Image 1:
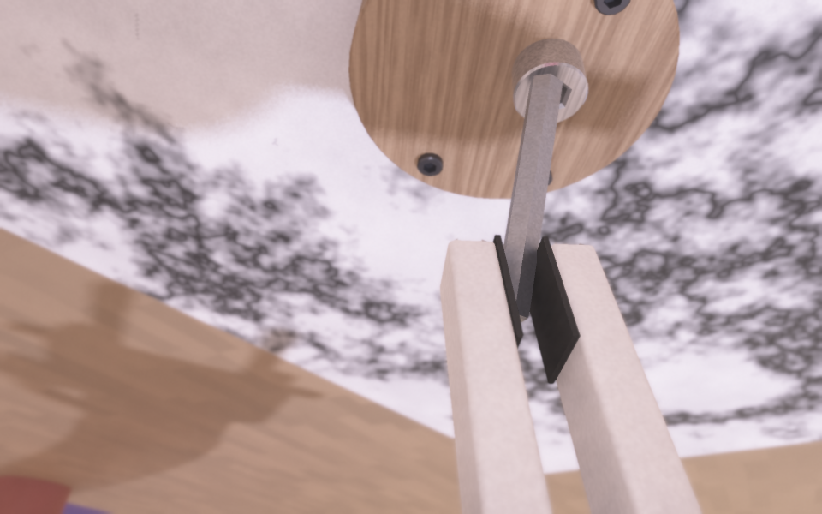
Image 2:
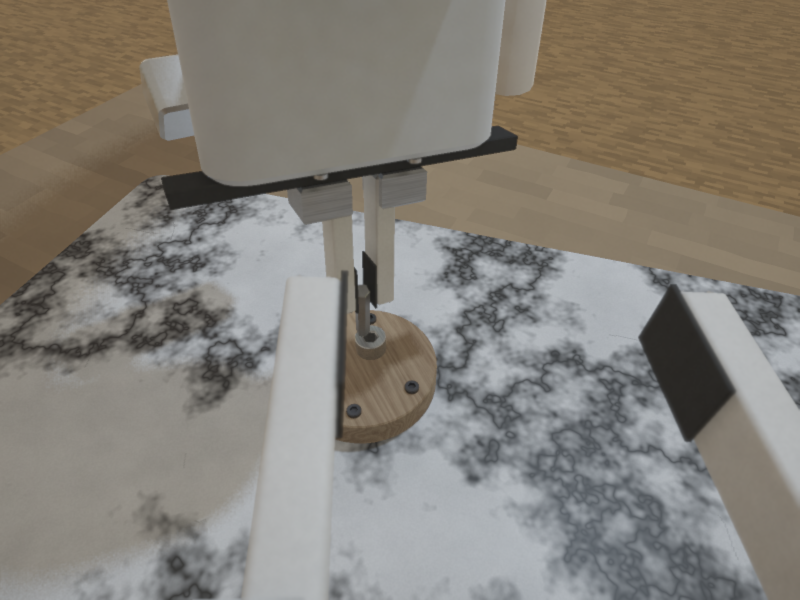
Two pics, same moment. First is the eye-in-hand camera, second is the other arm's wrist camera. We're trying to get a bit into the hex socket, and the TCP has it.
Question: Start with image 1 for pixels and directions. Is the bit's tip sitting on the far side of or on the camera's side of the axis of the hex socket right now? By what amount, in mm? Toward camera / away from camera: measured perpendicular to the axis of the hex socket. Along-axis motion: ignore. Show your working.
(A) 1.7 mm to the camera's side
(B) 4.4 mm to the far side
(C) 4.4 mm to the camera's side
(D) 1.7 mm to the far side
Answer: Image 1: tip at (546, 82), hex socket at (550, 96)
Image 2: tip at (362, 330), hex socket at (370, 336)
Let g be the gap along the axis, d the offset away from image 1's camera, and s the offset to the right in image 1
s ≈ -0.4 mm
In image 1 it looks -2.8 mm out along the axis: 0.6 g + 0.8 d = -2.8
In image 2 it looks 2.9 mm out along the axis: 0.66 g - 0.54 d + 0.52 s = 2.9
Solving: g = 1.1 mm, d = -4.4 mm
So: C
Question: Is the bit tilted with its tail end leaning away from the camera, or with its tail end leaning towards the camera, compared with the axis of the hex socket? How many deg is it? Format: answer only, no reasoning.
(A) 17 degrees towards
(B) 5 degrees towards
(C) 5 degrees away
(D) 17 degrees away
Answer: D
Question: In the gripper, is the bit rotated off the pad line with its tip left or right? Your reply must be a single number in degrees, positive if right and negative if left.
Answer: 11
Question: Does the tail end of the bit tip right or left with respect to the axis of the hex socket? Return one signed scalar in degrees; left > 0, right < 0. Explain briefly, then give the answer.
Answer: Tip at (546, 82)
30 mm back along its center line: (524, 225)
If it were straight, that would be at (561, 194)
The difference has a component of 43.2 px left
At about 6.12 px/mm, that's 43.2 / 6.12 = 7.1 mm
Its tail end leans asin(7.1 / 30) = 14° that way, so its tip points right
So: 14
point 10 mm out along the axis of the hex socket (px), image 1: (554, 128)
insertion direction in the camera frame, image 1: [0.07, -0.80, 0.60]
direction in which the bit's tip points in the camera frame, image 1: [0.20, -0.94, 0.27]
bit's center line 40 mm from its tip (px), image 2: (362, 297)
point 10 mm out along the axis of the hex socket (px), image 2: (369, 322)
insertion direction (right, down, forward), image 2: [0.01, 0.70, 0.71]
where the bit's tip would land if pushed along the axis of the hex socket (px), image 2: (363, 332)
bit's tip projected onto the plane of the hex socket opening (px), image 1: (545, 78)
